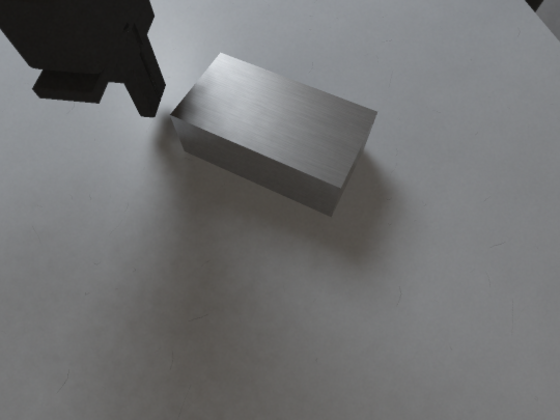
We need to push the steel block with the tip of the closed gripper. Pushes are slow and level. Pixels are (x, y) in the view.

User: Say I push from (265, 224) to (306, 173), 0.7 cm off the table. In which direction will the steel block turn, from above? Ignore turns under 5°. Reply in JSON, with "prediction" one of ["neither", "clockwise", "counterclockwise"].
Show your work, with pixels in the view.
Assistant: In the view, it goes mostly up.
The center of mass is at (274, 132). Projected to the push's height, it's at (274, 143).
The push's line passes right of the center of mass.
Pushing up, right of the center of mass, turns it counterclockwise.
Answer: {"prediction": "counterclockwise"}
